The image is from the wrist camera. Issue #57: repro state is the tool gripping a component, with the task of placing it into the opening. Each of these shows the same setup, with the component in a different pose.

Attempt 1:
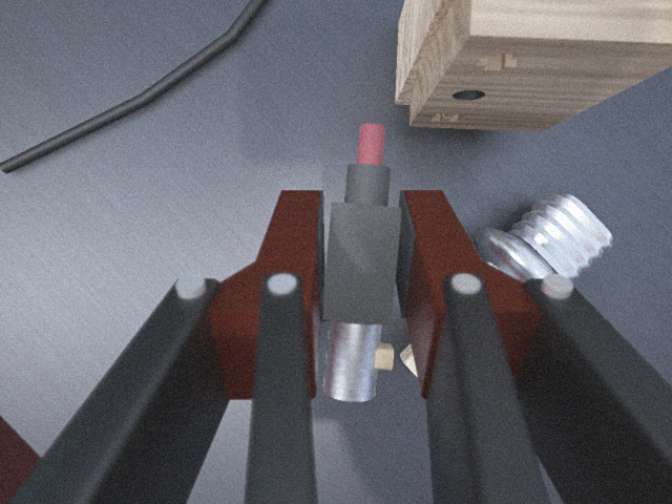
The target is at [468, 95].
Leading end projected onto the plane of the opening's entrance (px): [374, 90]
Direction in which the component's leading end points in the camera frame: [0.09, -1.00, -0.04]

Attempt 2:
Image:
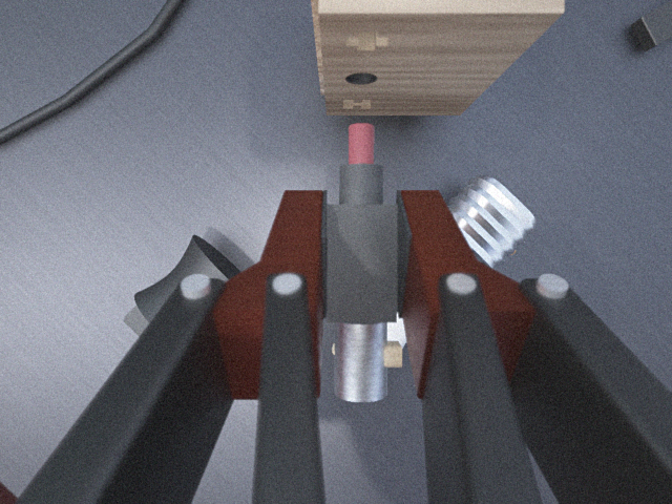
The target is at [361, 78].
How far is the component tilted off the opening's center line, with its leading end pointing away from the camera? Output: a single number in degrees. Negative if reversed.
0.0
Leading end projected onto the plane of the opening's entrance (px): [361, 78]
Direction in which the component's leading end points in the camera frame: [0.00, -1.00, -0.03]

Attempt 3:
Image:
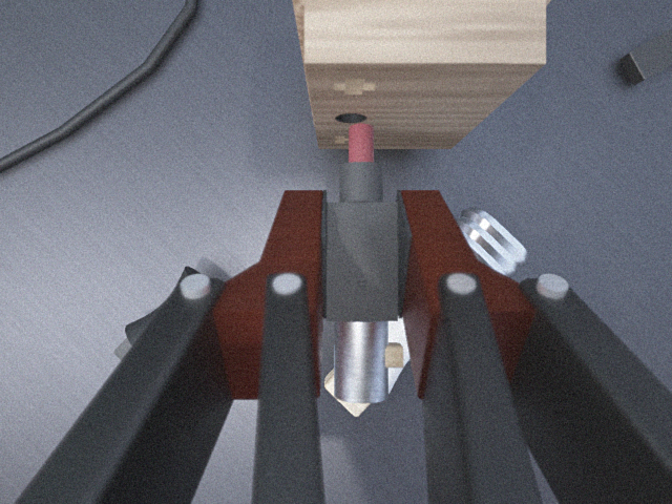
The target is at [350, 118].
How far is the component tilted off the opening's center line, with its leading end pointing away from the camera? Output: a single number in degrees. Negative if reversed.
2.5
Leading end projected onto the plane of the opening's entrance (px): [361, 119]
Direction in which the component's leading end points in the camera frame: [0.00, -1.00, 0.05]

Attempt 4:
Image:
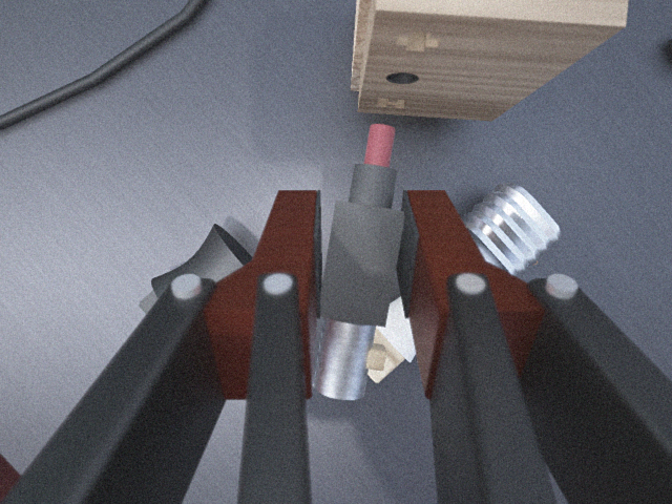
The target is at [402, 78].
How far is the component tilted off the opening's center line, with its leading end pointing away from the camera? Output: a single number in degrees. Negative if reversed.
-0.5
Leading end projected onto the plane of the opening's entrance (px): [386, 78]
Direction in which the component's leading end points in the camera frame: [0.16, -0.98, -0.06]

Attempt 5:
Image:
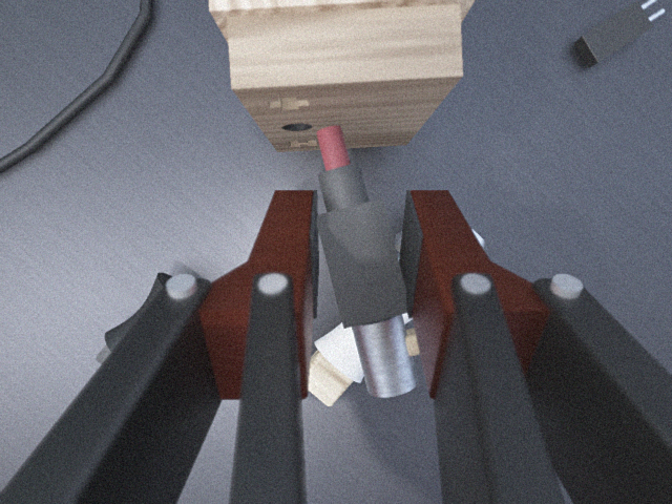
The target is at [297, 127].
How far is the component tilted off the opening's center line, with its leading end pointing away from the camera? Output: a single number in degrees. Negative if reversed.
-1.9
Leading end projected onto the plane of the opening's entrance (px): [328, 120]
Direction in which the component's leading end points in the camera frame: [-0.25, -0.97, -0.08]

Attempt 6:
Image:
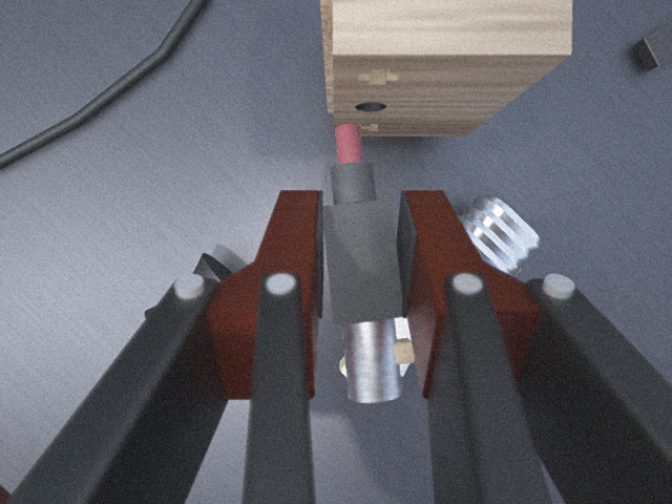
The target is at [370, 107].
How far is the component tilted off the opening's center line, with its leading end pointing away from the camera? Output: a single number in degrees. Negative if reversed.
3.5
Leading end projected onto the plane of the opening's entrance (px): [347, 106]
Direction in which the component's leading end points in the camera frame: [-0.10, -0.99, 0.03]

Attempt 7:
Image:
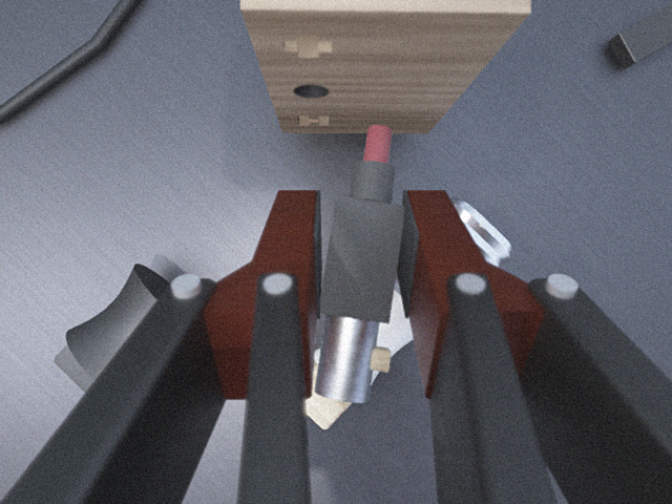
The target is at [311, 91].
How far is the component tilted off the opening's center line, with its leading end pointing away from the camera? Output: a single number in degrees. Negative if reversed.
5.5
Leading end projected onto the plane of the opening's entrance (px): [380, 115]
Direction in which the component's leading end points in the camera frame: [0.15, -0.98, 0.10]

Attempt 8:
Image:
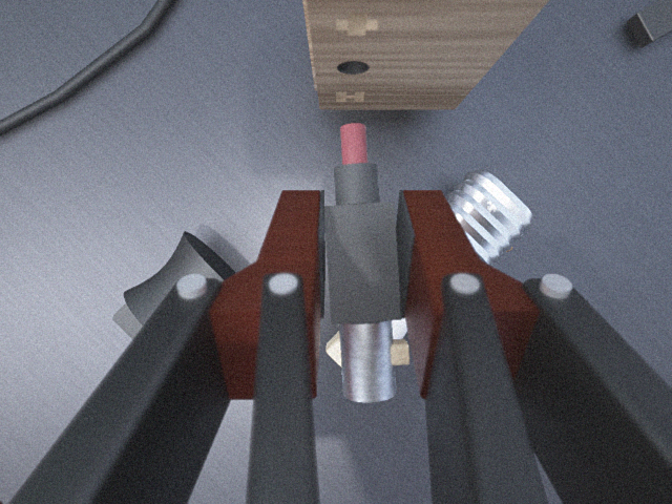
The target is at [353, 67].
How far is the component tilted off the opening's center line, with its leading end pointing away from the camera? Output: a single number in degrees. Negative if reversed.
-0.3
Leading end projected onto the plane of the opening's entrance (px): [352, 72]
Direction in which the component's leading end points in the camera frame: [-0.06, -1.00, -0.02]
